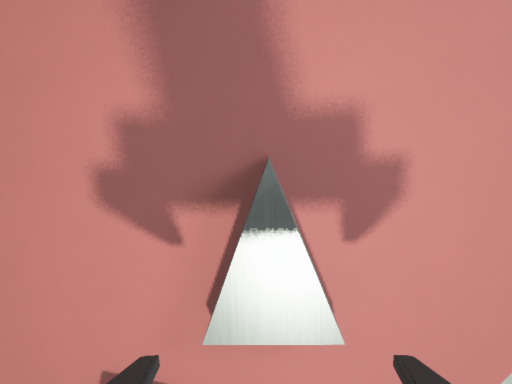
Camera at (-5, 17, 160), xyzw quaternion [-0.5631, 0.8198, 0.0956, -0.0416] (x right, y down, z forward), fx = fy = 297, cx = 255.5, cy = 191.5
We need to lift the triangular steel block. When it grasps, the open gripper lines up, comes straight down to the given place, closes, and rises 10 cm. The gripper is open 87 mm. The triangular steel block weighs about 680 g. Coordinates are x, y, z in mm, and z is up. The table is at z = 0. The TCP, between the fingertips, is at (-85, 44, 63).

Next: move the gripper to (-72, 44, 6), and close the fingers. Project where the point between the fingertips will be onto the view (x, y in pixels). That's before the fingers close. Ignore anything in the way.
(263, 263)

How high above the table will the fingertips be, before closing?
6 mm

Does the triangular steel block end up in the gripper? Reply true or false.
true
